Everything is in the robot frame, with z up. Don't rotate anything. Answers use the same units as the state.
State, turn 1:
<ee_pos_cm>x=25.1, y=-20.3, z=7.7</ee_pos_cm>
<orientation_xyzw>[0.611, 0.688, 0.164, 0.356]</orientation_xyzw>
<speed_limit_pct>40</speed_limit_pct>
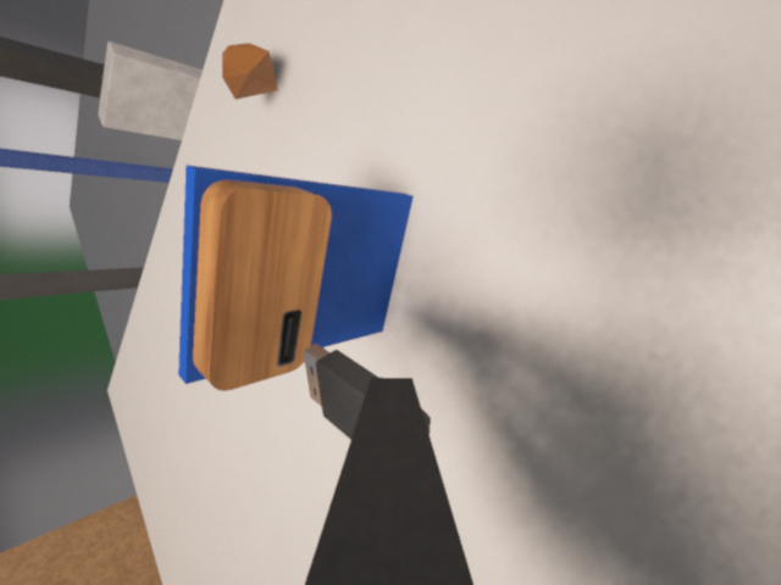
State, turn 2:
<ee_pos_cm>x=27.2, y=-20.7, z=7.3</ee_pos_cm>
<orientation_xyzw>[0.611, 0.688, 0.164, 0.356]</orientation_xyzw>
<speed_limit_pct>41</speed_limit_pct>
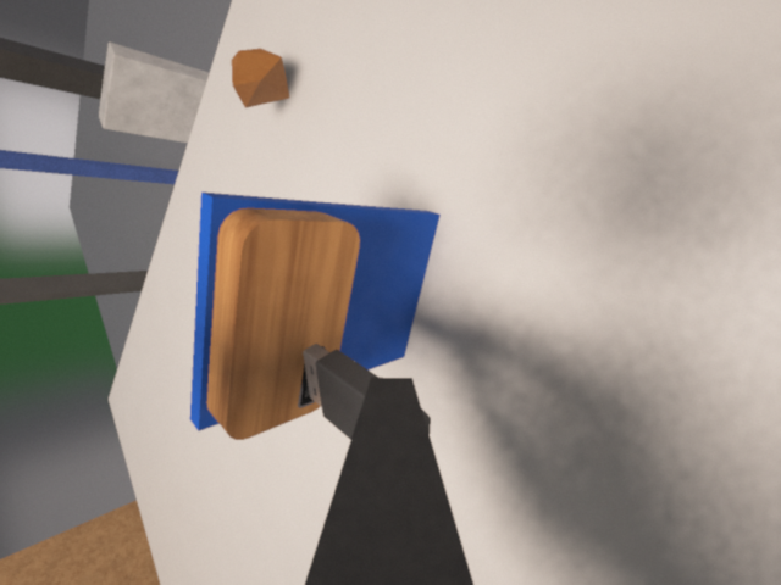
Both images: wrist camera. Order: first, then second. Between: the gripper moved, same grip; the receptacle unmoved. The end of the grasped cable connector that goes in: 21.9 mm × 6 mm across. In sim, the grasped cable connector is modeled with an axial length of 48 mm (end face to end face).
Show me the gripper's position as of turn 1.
x=25.1, y=-20.3, z=7.7
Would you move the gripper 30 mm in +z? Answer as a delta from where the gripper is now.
x=0.0, y=0.0, z=3.0
